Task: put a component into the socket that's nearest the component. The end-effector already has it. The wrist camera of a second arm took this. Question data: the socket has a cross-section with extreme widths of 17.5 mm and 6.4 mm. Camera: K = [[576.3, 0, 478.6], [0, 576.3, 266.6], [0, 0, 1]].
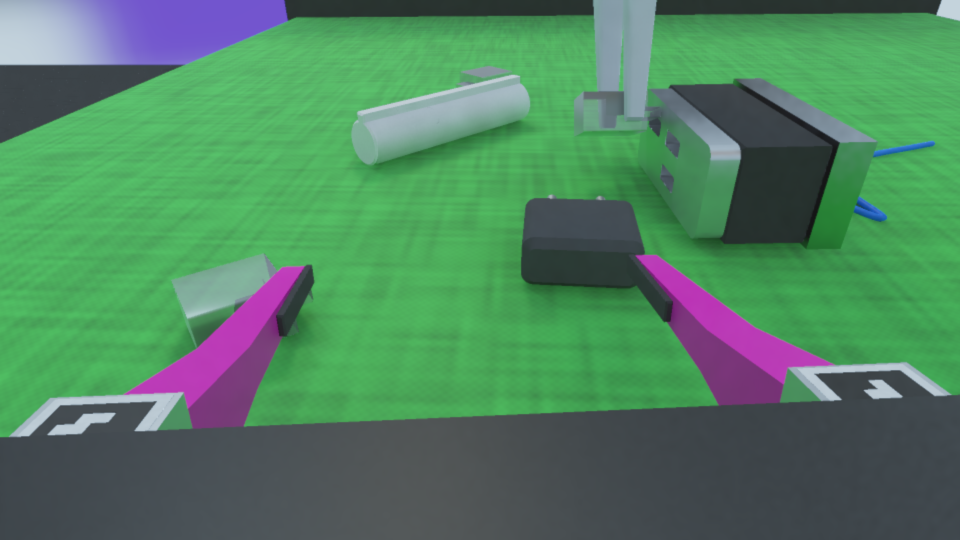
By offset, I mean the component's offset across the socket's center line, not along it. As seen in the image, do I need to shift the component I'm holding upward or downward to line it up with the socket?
downward
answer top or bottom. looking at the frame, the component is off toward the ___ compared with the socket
top
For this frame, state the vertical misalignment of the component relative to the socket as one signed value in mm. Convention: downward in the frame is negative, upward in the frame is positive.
+4.4 mm
